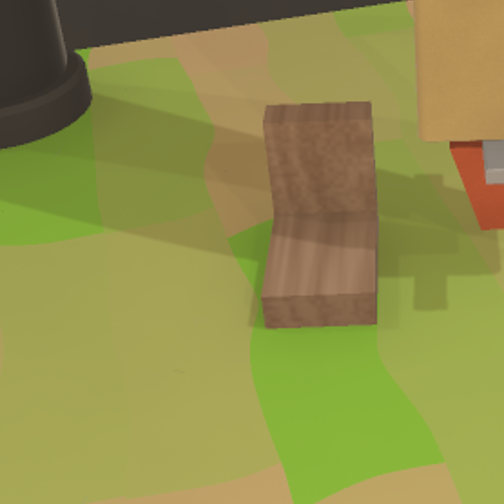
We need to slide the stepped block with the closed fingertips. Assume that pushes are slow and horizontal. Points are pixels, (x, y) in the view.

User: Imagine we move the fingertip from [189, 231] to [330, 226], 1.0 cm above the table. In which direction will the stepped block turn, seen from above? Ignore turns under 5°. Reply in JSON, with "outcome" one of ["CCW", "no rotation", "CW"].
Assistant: {"outcome": "CW"}
